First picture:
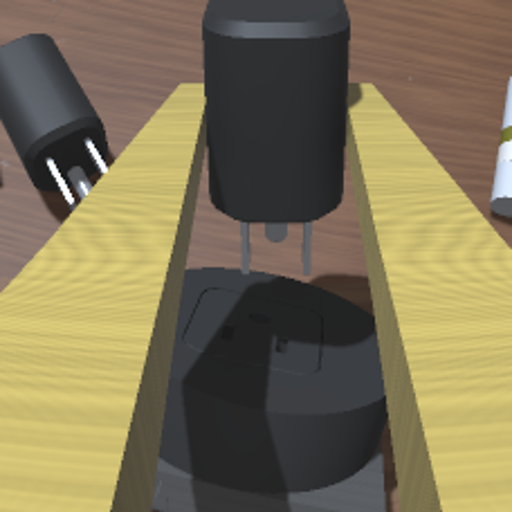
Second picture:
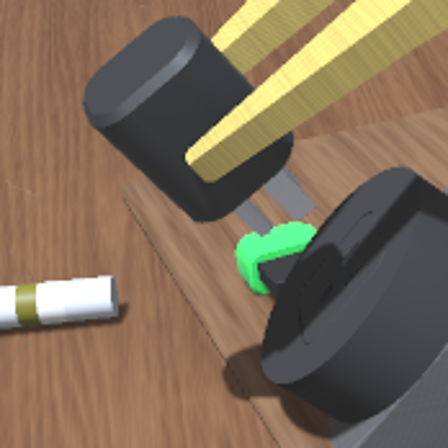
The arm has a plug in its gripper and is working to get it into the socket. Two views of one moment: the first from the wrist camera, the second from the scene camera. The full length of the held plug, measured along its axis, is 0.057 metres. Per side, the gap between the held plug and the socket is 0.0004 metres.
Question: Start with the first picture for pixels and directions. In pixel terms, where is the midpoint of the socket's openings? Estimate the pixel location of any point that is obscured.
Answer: (257, 328)
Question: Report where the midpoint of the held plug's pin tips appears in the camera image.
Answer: (276, 252)
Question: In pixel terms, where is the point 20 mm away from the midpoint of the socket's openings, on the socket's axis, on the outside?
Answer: (275, 252)
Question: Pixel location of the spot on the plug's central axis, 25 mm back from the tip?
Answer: (276, 151)
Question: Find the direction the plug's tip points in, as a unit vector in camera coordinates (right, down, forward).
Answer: [0.00, 0.92, 0.39]
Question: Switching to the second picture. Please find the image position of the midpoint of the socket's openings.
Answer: (339, 276)
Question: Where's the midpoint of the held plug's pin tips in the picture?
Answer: (284, 215)
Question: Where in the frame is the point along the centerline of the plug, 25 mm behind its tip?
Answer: (222, 152)
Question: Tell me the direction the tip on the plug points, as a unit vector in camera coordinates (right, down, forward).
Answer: [0.49, 0.59, 0.64]
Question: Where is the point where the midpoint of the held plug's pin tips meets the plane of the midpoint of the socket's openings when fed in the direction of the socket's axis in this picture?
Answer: (352, 260)
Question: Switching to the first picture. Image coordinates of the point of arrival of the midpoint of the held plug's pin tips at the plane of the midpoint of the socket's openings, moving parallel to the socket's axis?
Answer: (255, 339)
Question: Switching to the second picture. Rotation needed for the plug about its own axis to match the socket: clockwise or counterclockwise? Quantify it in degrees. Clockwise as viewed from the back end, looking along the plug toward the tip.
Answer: Clockwise, 7 deg
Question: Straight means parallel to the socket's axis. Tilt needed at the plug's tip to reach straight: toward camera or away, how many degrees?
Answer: Toward, 15°
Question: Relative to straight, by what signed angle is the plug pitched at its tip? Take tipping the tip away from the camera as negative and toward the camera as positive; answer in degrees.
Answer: -15°
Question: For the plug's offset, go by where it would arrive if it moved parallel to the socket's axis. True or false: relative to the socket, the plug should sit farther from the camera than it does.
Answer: True
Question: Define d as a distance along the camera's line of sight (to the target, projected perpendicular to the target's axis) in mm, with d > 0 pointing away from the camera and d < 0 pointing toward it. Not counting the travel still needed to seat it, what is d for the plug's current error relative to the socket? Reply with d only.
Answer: -1.6
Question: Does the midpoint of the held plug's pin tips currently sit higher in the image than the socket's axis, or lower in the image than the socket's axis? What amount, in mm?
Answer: Higher, 5.4 mm
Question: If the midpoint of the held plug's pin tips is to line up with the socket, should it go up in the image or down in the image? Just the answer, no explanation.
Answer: Down
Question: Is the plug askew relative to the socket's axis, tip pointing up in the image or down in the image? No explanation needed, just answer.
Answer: Down
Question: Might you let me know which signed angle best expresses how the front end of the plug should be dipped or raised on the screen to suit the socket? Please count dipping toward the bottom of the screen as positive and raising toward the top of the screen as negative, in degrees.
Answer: -10°
